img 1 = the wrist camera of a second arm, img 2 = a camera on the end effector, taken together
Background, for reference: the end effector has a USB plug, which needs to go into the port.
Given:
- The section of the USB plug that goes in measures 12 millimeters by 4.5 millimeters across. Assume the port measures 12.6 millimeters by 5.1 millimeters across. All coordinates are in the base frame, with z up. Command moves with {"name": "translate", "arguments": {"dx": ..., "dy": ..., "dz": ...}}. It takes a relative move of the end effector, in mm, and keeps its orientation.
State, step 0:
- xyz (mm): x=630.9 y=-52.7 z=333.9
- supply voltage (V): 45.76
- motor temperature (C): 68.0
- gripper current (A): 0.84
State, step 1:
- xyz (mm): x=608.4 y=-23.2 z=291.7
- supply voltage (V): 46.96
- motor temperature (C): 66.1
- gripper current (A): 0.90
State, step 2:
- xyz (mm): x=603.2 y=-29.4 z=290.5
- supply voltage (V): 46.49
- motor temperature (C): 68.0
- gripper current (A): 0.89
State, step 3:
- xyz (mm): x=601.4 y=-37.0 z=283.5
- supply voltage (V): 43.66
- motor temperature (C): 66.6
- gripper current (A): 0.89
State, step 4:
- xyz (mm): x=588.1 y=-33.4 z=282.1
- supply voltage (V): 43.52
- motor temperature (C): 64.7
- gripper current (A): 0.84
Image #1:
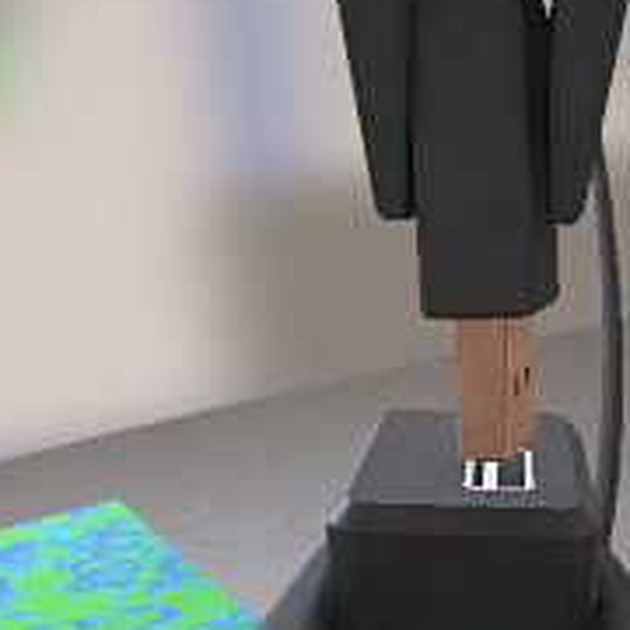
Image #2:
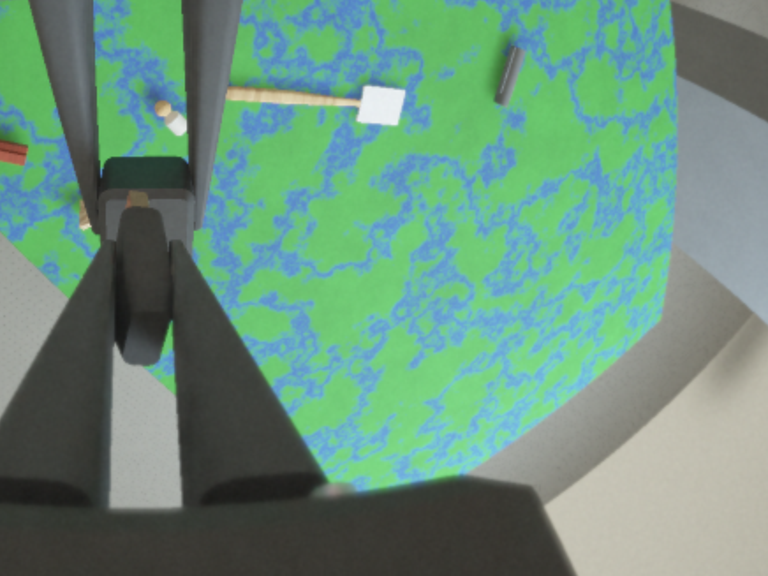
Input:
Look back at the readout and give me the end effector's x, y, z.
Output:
x=588.1 y=-33.4 z=282.1
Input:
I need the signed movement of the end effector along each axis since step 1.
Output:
x=-20.3 y=-10.2 z=-9.6
